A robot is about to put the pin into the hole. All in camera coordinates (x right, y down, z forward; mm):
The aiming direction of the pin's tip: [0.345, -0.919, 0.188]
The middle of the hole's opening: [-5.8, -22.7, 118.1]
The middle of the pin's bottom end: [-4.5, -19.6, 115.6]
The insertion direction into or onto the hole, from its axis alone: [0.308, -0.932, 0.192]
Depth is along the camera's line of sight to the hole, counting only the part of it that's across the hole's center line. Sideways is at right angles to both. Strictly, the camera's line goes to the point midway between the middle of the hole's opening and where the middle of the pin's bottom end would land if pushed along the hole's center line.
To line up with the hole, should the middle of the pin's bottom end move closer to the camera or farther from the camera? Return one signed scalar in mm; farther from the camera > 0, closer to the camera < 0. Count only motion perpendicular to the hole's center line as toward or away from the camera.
2

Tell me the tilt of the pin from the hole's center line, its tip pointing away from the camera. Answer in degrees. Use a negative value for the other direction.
0

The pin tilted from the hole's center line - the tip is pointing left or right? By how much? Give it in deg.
right, 2°
